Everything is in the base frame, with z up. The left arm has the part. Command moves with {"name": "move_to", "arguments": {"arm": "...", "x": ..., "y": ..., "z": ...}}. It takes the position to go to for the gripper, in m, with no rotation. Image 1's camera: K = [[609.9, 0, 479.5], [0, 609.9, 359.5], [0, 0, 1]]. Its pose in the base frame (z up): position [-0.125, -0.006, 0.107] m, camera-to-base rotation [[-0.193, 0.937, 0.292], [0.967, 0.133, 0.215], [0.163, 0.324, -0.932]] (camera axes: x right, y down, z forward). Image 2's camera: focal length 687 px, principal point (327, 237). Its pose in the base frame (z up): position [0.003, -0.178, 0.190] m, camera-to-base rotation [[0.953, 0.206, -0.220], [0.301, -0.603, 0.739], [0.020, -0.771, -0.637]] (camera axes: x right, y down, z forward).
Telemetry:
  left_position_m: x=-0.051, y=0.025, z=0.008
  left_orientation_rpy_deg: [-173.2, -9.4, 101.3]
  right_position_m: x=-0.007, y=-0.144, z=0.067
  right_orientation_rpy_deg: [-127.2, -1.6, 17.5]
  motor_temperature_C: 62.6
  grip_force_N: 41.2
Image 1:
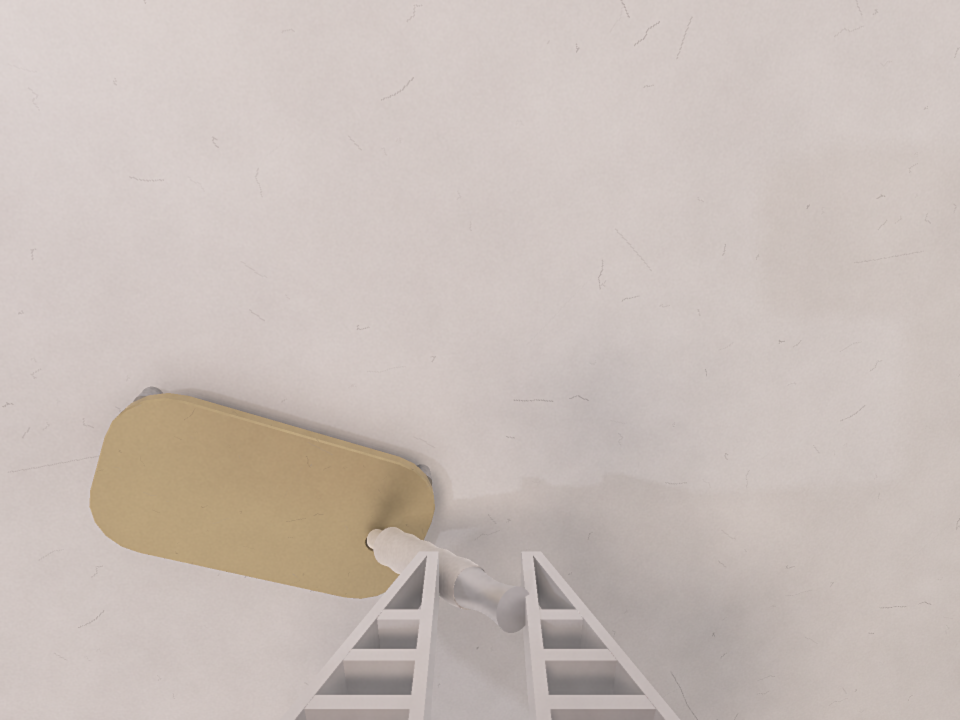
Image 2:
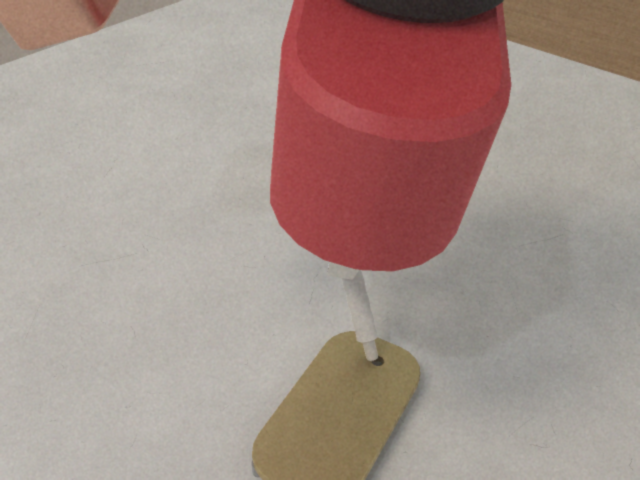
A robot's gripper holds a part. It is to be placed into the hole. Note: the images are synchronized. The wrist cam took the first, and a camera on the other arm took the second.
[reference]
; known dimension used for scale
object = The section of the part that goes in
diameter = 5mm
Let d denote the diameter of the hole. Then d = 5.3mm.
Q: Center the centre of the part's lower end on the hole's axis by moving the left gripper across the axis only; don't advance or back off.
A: {"name": "move_to", "arguments": {"arm": "left", "x": -0.049, "y": 0.026, "z": 0.008}}
